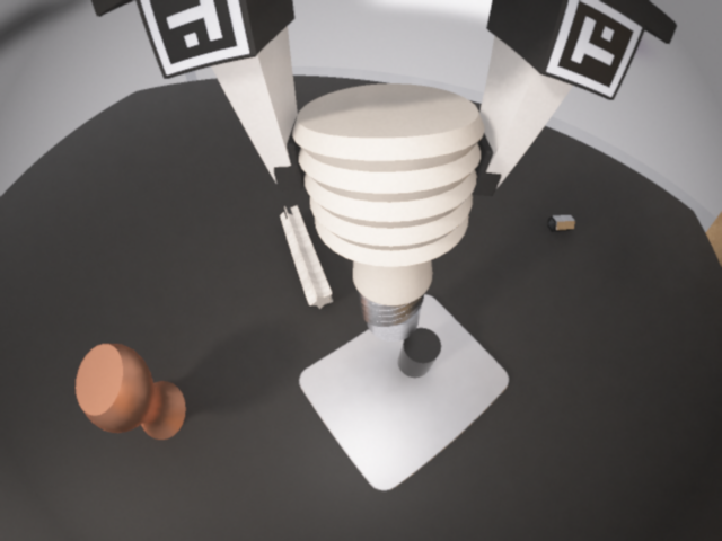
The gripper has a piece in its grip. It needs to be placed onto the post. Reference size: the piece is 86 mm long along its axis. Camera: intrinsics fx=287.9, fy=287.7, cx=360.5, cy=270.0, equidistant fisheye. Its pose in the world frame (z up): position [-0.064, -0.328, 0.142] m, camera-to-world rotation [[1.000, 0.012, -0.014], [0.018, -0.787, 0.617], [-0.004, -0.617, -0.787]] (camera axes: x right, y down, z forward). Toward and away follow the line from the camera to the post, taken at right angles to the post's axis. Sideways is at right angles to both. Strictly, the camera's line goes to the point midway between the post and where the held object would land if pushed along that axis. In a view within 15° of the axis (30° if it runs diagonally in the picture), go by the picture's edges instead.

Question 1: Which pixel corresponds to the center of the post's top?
(422, 344)

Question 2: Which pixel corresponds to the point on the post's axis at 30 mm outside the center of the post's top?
(437, 310)

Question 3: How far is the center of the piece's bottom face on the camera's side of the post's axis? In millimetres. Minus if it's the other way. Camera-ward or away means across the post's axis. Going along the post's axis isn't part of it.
-3.3

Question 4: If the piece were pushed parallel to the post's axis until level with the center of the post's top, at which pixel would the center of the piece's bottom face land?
(390, 328)

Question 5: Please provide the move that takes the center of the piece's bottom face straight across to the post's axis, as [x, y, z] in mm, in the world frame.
[13.7, -8.3, 0.0]

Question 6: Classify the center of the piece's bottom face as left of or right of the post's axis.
left

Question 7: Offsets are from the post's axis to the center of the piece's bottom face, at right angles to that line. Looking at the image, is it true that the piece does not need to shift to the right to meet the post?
No

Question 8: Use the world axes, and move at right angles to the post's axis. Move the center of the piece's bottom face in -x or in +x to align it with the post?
+x

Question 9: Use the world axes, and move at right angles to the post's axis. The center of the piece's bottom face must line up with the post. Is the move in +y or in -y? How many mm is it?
8.3 mm -y

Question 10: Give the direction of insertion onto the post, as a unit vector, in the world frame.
[0.00, 0.00, -1.00]

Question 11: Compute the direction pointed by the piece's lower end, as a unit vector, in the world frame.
[0.09, -0.03, -1.00]

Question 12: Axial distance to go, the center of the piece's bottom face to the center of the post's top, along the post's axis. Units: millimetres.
9.8 mm

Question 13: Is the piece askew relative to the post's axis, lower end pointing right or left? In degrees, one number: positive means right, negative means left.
+5

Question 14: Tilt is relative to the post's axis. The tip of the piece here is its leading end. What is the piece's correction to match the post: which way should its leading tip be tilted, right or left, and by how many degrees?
Left, 5 degrees

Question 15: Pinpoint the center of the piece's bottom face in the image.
(392, 318)

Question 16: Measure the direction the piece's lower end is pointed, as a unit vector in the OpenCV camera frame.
[0.09, 0.64, 0.77]

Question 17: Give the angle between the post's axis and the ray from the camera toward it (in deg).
26
